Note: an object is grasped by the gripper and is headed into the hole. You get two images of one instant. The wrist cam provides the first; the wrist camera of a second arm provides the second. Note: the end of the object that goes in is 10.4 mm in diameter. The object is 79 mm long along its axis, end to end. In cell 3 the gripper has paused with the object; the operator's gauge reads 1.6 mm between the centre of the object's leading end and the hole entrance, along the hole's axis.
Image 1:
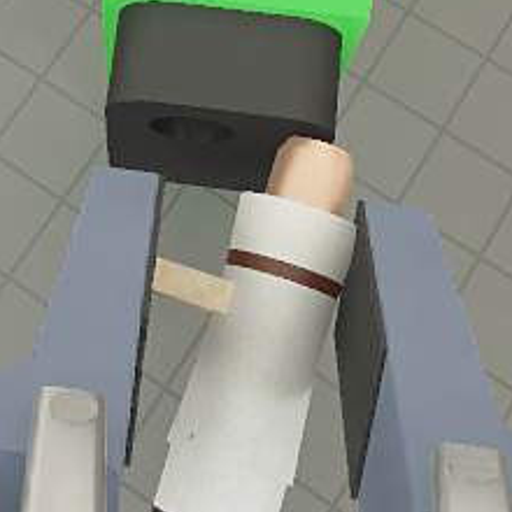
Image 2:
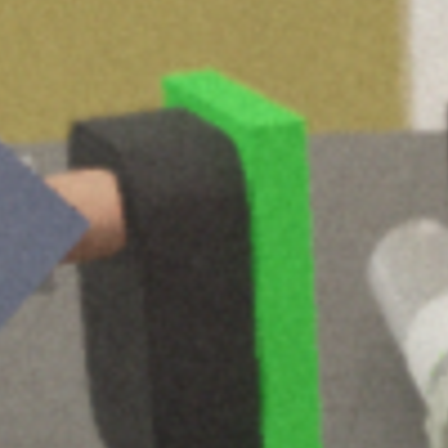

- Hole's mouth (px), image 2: (95, 215)
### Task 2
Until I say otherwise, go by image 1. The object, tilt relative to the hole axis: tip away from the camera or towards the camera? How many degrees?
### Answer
Towards, 4°
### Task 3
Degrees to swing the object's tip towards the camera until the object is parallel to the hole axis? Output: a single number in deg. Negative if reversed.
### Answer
-4
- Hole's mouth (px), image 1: (191, 129)
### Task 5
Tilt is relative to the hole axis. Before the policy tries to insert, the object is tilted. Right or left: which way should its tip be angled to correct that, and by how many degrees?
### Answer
Left, 11 degrees
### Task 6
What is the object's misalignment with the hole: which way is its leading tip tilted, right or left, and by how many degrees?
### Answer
Right, 11 degrees
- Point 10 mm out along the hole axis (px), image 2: (18, 227)
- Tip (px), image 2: (118, 209)
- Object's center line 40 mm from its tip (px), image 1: (232, 449)
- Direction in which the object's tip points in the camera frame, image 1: [0.32, -0.92, 0.25]
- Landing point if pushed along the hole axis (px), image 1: (320, 136)
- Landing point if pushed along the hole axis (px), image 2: (131, 208)
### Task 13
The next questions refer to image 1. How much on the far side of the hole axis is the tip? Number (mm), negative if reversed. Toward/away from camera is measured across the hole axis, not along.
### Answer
-4
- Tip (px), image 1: (319, 147)
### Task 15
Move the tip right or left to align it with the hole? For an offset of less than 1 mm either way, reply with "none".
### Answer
Left
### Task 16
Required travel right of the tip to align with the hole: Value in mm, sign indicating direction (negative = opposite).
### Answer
-17
